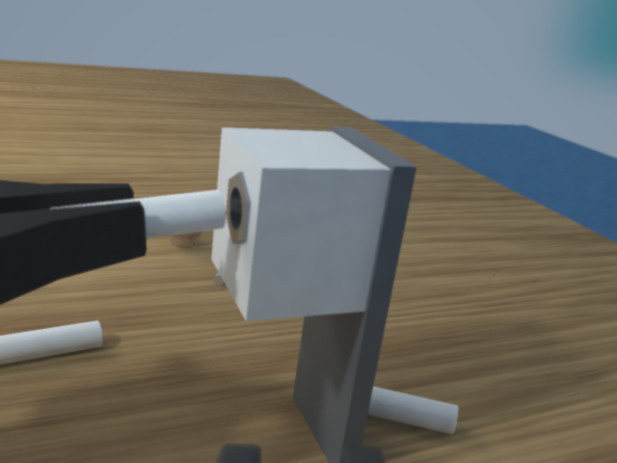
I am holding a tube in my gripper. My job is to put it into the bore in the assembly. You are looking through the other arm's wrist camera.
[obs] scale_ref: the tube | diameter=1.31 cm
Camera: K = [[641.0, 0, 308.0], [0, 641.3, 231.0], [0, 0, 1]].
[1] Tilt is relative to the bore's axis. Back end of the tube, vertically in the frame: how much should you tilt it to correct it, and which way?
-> 6°, up
